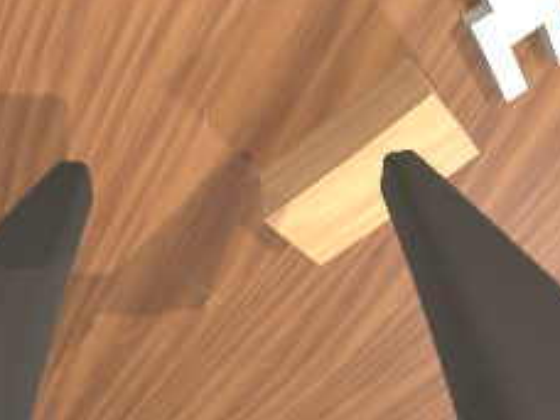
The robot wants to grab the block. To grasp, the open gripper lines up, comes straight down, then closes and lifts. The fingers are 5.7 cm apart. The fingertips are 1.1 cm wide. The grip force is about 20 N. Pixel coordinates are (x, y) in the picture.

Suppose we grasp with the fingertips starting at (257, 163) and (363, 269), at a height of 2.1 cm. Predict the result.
It's held firmly, and lifts cleanly.
